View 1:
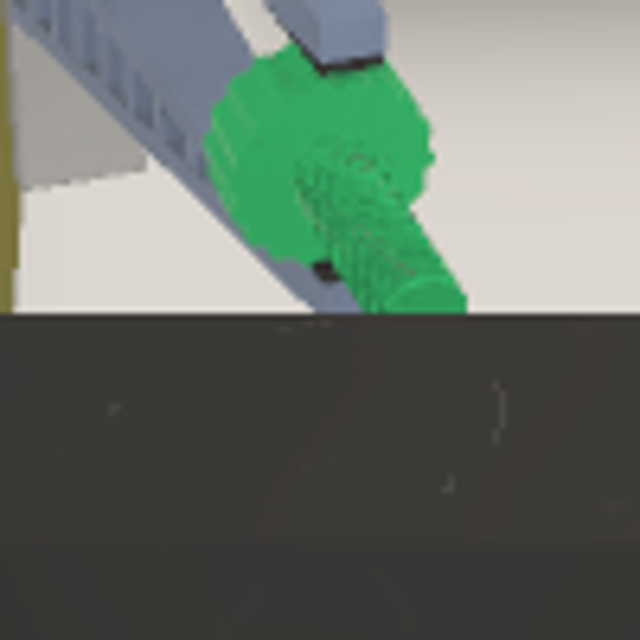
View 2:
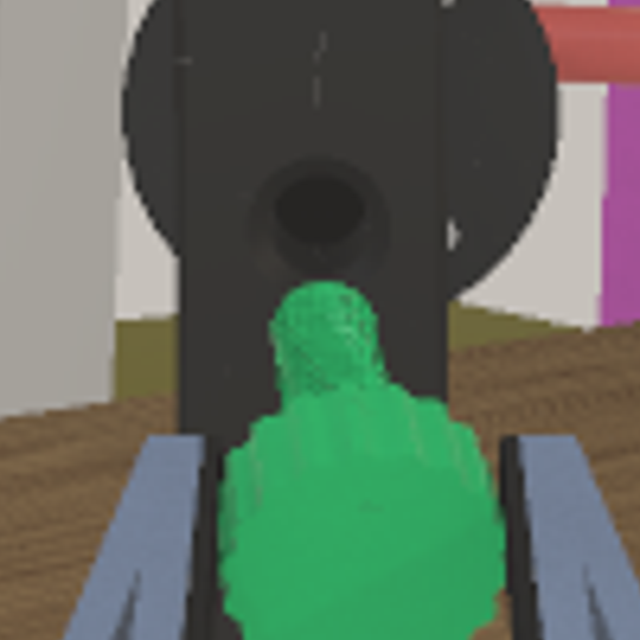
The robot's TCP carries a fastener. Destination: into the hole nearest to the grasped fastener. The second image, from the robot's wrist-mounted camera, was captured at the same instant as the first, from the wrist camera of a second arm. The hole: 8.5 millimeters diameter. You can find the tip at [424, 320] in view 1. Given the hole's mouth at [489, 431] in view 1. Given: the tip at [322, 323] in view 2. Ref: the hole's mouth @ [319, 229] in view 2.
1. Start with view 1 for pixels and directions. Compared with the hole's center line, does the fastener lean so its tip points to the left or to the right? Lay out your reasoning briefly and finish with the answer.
Tip at [424, 320]
20 mm back along its center line: [338, 182]
If it were straight, that would be at [420, 194]
The difference has a component of 80.2 px to the left
At about 11.43 px/mm, that's 80.2 / 11.43 = 7.0 mm
Its rear end leans asin(7.0 / 20) = 20° that way, so its tip points to the right
So: right
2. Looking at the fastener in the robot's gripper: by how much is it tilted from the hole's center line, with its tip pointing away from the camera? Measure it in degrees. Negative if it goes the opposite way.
7
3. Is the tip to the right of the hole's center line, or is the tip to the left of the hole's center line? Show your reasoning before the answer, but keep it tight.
Tip at [424, 320], hole at [489, 431]
Gap along the axis ≈ 14.5 mm
Pushed straight in, it lands at [427, 428]
Its miss has a component of 61.8 px to the left
Scale that way ≈ 13.57 px/mm
Offset = 61.8 / 13.57 = 4.6 mm
So: left
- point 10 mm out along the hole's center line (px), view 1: [483, 355]
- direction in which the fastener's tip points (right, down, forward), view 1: [0.36, 0.41, -0.84]
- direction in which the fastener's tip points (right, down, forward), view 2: [-0.10, -0.36, 0.93]
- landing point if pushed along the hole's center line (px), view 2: [322, 284]
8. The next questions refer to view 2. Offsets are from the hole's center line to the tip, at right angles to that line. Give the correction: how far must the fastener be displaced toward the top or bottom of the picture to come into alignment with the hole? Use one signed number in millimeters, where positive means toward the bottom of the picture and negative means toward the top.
-4.6 mm
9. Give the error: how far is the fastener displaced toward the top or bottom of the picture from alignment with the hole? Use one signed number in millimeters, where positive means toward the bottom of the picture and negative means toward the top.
+4.6 mm
